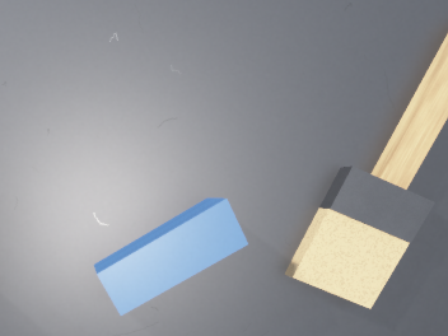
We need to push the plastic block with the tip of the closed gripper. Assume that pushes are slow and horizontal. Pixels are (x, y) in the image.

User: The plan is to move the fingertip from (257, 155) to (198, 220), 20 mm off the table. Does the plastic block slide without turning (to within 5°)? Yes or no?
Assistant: Yes
